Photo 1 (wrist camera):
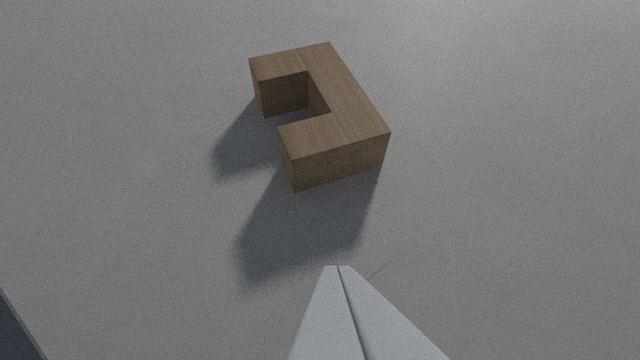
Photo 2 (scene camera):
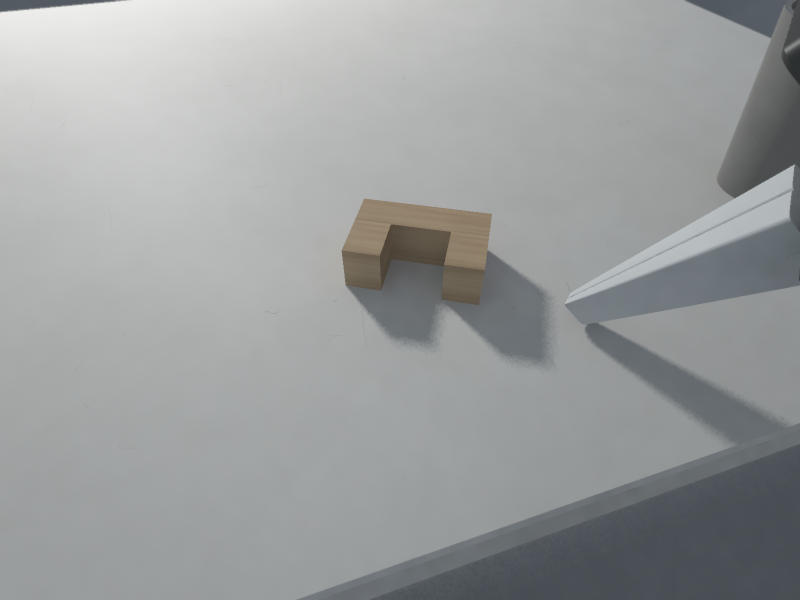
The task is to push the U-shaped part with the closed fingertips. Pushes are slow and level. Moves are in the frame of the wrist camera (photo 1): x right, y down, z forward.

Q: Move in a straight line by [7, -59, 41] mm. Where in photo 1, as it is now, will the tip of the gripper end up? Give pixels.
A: [346, 149]

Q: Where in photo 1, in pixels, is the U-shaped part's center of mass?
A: [319, 109]

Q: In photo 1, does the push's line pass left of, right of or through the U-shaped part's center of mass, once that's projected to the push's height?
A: Right of it

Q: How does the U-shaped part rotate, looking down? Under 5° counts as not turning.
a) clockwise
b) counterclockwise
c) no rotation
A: b

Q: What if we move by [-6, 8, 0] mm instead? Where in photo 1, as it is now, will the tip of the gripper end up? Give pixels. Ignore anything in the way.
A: [322, 302]
